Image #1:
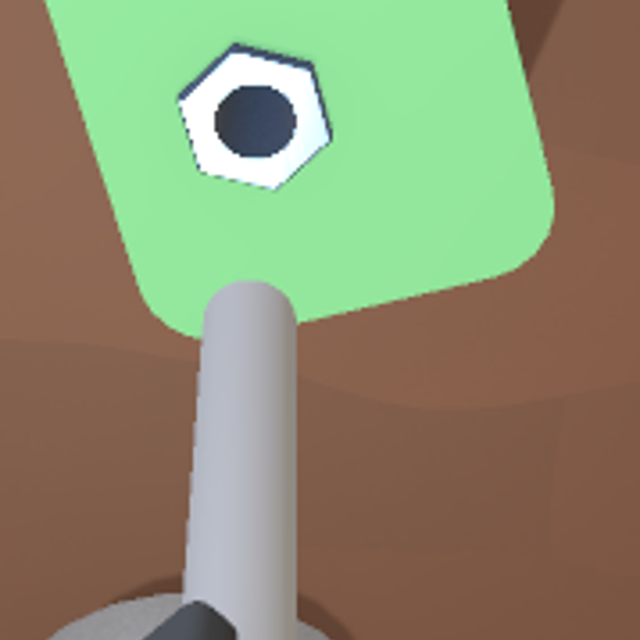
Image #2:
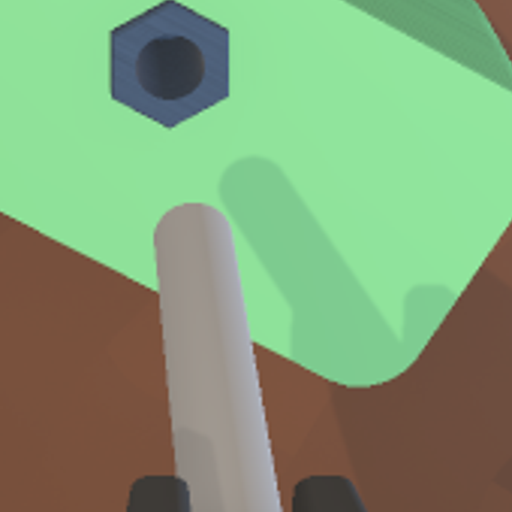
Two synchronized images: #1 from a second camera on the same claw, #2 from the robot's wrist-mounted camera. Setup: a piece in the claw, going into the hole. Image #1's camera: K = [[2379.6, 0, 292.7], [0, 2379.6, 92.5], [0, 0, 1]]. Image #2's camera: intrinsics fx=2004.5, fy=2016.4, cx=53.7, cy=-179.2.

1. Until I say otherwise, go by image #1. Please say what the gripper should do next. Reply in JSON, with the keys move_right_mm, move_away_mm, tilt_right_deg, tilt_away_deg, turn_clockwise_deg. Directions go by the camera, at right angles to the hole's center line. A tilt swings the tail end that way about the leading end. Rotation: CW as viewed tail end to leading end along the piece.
{"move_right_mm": -0.2, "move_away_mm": 0.0, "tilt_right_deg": 0, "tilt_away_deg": 0, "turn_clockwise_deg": 0}
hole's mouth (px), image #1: [255, 121]
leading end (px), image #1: [249, 321]
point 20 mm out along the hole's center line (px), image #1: [252, 200]
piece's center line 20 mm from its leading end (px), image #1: [245, 436]
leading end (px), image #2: [193, 238]
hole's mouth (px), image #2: [170, 67]
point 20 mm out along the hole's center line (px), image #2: [179, 134]
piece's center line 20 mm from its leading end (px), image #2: [206, 336]
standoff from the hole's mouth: 45.7 mm
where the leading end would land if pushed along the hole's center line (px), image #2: [169, 68]
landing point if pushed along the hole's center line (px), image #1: [256, 121]
